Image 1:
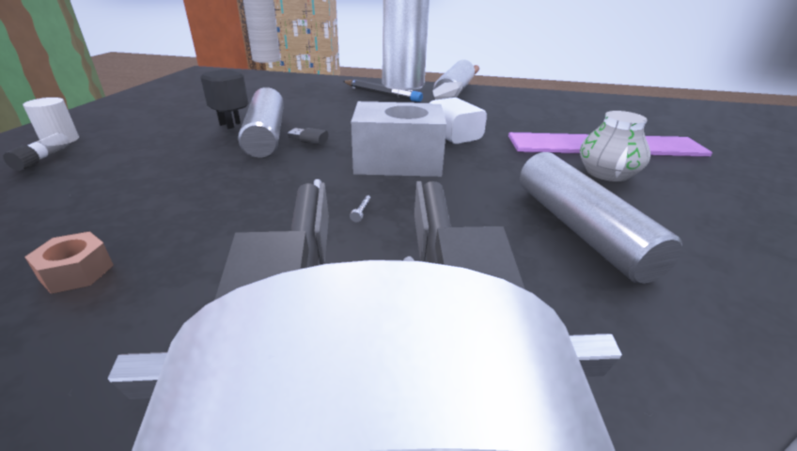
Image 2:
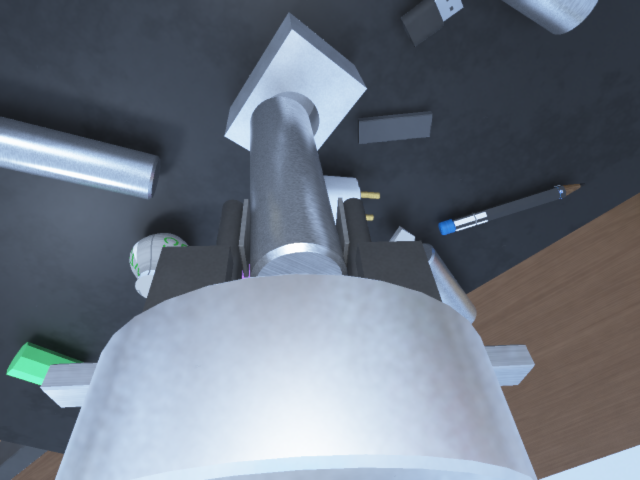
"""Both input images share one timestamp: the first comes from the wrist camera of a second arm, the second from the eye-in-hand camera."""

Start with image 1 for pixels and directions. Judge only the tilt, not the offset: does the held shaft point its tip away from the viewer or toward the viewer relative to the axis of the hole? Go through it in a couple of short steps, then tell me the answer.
If it were straight, the held shaft would be seen about 76° from end-on
It's seen about 79° from end-on
Its tail end leans 79 - 76 = 3° away from the viewer, so its tip points toward the viewer
Final answer: Toward
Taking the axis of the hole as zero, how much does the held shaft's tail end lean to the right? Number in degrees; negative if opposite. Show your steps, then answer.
Tip at (403, 86)
30 mm back along its center line: (405, 36)
If it were straight, that would be at (404, 36)
The difference has a component of 0.4 px to the right
At about 1.61 px/mm, that's 0.4 / 1.61 = 0.2 mm
Its tail end leans asin(0.2 / 30) = 0° that way
Final answer: 0
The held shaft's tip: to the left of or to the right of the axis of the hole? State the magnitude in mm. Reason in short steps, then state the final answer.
Tip at (403, 86), hole at (406, 112)
Gap along the axis ≈ 19.9 mm
Pushed straight in, it lands at (402, 115)
Its miss has a component of 4.1 px to the left
Scale that way ≈ 1.44 px/mm
Offset = 4.1 / 1.44 = 2.8 mm
Final answer: Left, 2.8 mm
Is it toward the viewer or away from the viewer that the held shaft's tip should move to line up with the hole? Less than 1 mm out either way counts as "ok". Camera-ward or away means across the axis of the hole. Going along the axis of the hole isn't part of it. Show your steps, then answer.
Image 1: tip at (403, 86), hole at (406, 112)
Image 2: tip at (280, 124), hole at (289, 121)
Let g be the gap along the axis, d the offset away from image 1's camera, and s the offset to the right in image 1
s ≈ -2.8 mm
In image 1 it looks 16.4 mm out along the axis: 0.95 g + 0.3 d = 16.4
In image 2 it looks -4.7 mm across the axis (right is positive): 0.77 d - 0.64 s = -4.7
Solving: g = 19.9 mm, d = -8.4 mm
Final answer: Away
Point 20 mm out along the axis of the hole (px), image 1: (407, 82)
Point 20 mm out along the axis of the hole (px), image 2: (291, 138)
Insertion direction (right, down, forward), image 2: [-0.10, -0.65, 0.76]
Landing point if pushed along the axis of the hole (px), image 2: (279, 107)
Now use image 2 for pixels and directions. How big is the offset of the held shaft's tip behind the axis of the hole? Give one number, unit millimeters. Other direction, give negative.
-7.5
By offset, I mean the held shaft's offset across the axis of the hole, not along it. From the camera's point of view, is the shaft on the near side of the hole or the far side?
The near side.
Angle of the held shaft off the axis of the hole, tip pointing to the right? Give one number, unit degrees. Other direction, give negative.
-2
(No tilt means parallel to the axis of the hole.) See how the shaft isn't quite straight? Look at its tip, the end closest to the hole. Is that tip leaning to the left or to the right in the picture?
Left
